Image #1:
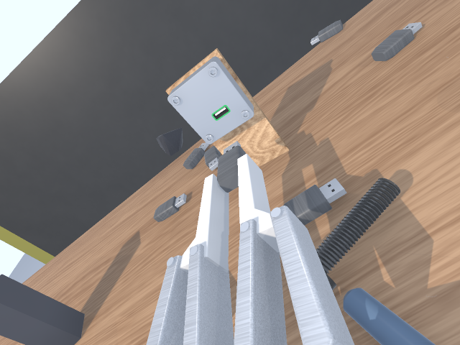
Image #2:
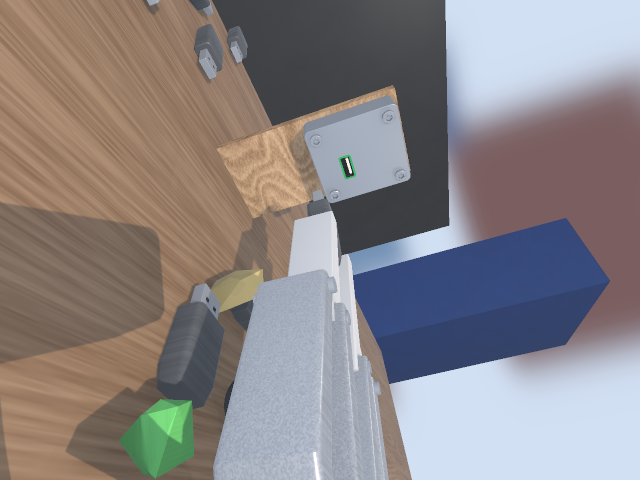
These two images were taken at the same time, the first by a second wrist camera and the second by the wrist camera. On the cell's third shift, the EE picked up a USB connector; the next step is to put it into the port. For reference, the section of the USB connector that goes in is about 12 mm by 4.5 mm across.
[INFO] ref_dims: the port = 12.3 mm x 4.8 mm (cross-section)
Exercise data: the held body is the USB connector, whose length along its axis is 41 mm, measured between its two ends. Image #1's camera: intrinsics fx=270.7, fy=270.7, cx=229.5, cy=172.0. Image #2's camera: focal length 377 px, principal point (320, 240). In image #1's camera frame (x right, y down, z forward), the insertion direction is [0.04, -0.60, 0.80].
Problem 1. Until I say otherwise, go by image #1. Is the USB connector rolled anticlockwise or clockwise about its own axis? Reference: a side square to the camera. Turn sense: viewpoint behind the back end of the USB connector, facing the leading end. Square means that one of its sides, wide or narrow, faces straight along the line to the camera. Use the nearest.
anticlockwise
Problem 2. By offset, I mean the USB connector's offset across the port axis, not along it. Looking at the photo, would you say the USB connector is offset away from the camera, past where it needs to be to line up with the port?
Yes
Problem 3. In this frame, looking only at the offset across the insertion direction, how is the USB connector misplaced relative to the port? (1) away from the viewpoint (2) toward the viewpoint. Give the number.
1
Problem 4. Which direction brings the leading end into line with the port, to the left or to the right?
left
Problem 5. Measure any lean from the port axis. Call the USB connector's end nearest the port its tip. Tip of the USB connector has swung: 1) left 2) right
1
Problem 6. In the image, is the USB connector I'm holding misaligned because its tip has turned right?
No
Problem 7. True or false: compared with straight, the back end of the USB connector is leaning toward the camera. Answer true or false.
true
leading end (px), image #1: (232, 147)
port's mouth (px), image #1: (220, 112)
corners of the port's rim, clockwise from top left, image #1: (212, 114), (225, 105), (229, 110), (216, 119)
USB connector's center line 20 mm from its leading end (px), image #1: (232, 163)
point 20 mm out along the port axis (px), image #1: (218, 125)
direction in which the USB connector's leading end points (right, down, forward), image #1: [0.00, -0.58, 0.81]
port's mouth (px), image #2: (347, 167)
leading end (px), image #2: (320, 199)
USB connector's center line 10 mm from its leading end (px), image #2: (321, 211)
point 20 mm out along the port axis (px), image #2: (352, 185)
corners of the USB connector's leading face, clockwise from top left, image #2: (312, 191), (320, 189), (328, 207), (319, 210)
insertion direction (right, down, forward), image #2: [-0.06, -0.62, 0.78]
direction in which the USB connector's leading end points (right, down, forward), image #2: [-0.07, -0.66, 0.75]
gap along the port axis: 25 mm
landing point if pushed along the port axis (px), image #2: (317, 175)
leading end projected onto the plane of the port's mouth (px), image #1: (233, 130)
